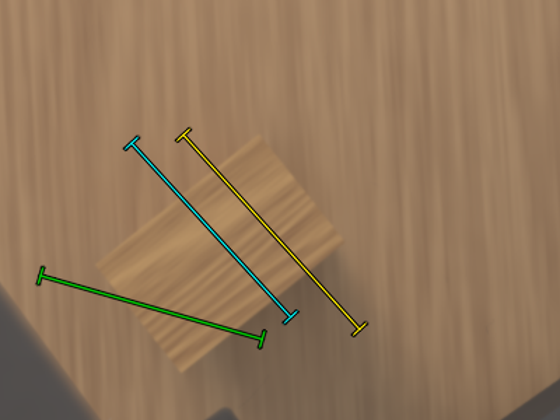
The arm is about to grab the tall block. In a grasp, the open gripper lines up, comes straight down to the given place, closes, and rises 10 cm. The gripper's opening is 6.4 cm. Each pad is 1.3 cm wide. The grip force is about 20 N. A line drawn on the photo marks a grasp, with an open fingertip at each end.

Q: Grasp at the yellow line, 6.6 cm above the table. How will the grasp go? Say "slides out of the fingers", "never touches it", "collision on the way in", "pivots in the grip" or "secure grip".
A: secure grip
